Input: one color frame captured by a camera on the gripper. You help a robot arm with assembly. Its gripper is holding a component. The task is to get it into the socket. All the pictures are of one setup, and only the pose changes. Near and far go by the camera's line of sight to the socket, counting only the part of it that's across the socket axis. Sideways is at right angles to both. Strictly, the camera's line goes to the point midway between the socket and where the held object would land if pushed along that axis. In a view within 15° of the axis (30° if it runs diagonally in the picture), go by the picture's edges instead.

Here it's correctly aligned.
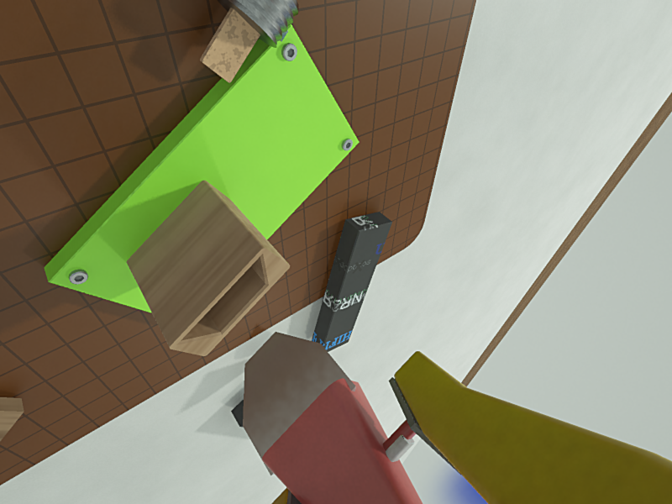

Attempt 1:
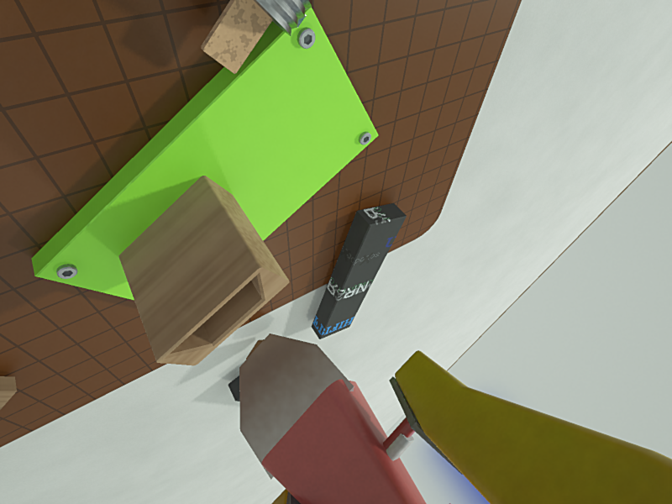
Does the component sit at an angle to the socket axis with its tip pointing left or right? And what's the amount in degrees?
left, 8 deg

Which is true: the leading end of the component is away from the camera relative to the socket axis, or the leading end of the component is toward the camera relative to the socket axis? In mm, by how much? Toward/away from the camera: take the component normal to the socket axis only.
away, 0.6 mm

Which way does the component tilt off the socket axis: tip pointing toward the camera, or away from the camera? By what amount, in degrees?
away, 5 deg

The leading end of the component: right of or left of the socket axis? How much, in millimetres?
right, 3.8 mm
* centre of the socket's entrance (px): (225, 320)
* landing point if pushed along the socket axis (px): (238, 314)
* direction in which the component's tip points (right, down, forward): [-0.64, -0.57, 0.52]

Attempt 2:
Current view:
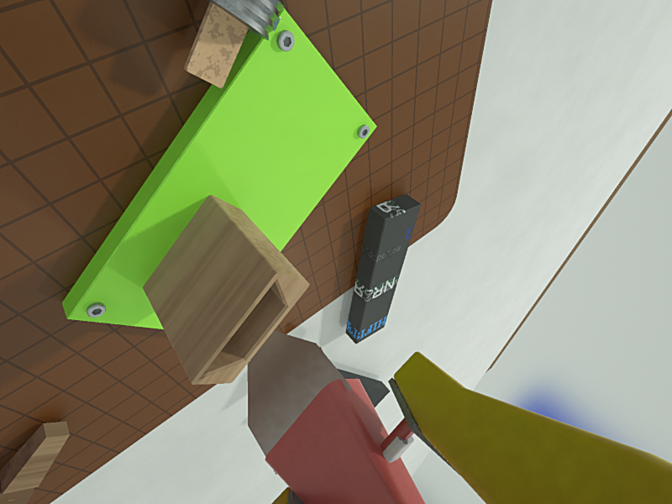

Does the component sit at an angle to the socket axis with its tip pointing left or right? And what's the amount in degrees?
0 deg

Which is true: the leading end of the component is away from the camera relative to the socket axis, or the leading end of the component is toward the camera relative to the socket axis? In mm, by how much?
away, 0.5 mm

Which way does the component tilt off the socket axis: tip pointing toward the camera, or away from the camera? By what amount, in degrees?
0 deg

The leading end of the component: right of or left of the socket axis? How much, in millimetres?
right, 0.3 mm
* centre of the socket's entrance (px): (252, 332)
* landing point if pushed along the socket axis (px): (254, 332)
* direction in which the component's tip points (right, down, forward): [-0.60, -0.57, 0.55]

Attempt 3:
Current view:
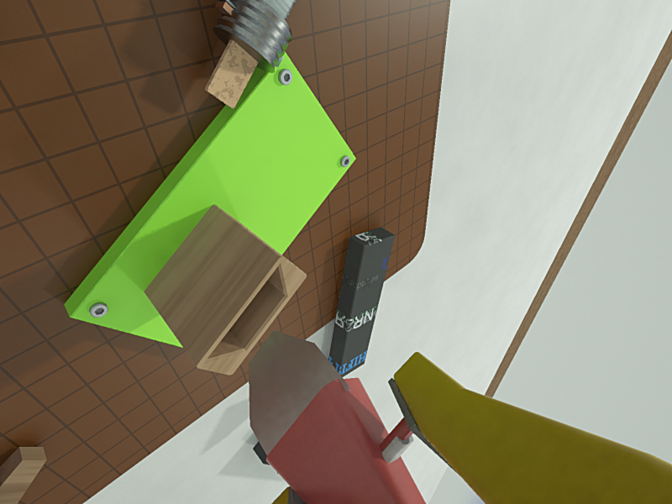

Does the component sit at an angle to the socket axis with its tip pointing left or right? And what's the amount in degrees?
right, 6 deg

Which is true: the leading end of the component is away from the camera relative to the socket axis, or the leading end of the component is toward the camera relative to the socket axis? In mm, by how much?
toward, 3.4 mm

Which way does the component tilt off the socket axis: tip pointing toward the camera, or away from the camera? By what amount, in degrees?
toward, 5 deg

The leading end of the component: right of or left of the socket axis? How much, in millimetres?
left, 3.5 mm
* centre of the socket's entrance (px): (255, 318)
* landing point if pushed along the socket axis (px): (241, 321)
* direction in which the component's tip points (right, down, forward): [-0.60, -0.57, 0.55]

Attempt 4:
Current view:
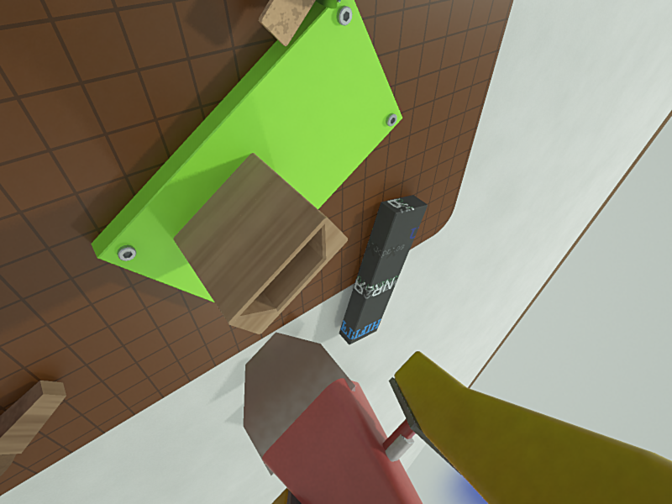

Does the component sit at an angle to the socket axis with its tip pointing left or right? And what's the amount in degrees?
0 deg

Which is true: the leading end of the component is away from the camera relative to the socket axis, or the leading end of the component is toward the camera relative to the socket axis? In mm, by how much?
away, 5.2 mm

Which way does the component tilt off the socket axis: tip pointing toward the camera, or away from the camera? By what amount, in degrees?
0 deg

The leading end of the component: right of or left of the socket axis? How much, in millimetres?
left, 17.5 mm
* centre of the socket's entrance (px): (291, 279)
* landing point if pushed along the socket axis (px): (248, 326)
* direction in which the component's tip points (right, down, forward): [-0.60, -0.57, 0.56]

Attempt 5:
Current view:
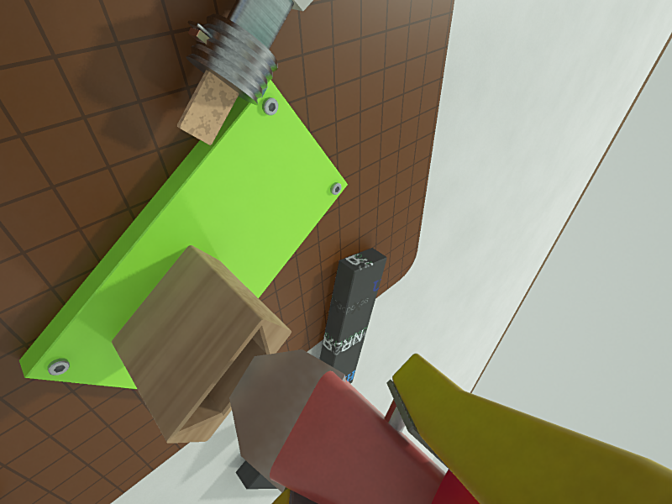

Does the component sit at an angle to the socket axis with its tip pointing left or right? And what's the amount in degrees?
left, 12 deg

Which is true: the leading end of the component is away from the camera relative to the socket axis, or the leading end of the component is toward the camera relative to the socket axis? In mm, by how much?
toward, 1.2 mm

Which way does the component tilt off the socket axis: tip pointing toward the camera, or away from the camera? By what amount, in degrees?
away, 5 deg

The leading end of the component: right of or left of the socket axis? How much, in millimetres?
right, 3.2 mm
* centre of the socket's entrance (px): (233, 383)
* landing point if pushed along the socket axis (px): (241, 373)
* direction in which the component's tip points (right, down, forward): [-0.79, -0.30, 0.53]

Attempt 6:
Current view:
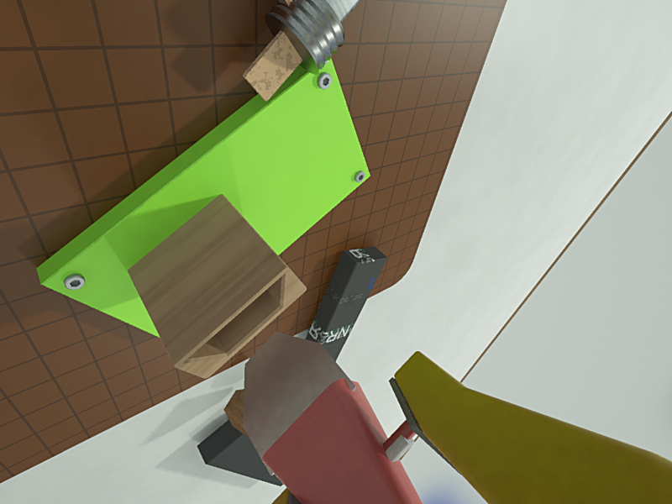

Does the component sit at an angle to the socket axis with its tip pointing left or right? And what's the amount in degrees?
0 deg

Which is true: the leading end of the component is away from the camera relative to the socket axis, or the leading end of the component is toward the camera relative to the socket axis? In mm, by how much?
away, 1.0 mm

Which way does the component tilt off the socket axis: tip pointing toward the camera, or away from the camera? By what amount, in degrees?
0 deg

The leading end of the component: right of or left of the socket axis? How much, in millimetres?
right, 0.2 mm
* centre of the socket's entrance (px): (245, 324)
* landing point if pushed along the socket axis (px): (247, 326)
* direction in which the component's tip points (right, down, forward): [-0.60, -0.57, 0.55]
